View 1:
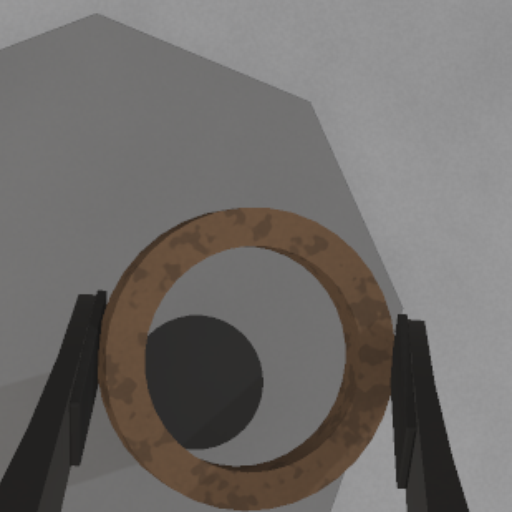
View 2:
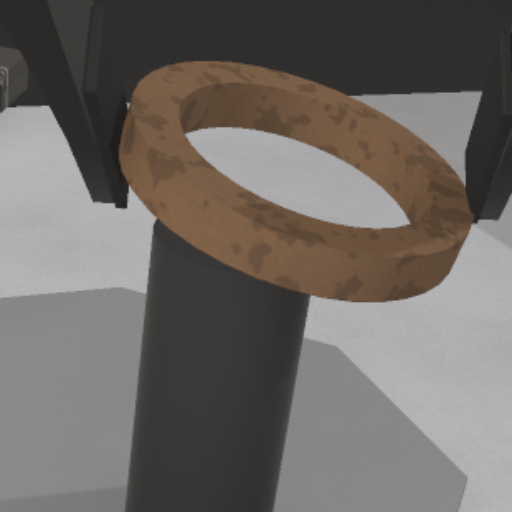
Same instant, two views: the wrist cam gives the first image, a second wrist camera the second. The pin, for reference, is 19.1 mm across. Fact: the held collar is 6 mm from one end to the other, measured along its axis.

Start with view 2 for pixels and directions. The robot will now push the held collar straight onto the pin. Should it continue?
Not yet. Swing the held collar's tail end 10° to the left and 6° away from the viewer, pivoting on its leading end. Shift the held collar 5.7 mm to the left. Then push it straight on.
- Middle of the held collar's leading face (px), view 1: (243, 356)
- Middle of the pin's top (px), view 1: (196, 382)
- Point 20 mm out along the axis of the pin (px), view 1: (210, 375)
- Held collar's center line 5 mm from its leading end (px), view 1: (253, 358)
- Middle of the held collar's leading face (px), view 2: (292, 196)
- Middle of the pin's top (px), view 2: (237, 236)
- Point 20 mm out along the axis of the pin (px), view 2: (259, 69)
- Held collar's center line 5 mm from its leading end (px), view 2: (306, 160)
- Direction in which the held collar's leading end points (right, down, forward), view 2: [-0.38, 0.78, 0.51]
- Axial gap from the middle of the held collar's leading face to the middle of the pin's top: 4.4 mm
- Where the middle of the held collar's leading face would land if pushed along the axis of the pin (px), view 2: (287, 230)
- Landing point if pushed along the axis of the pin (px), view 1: (239, 358)
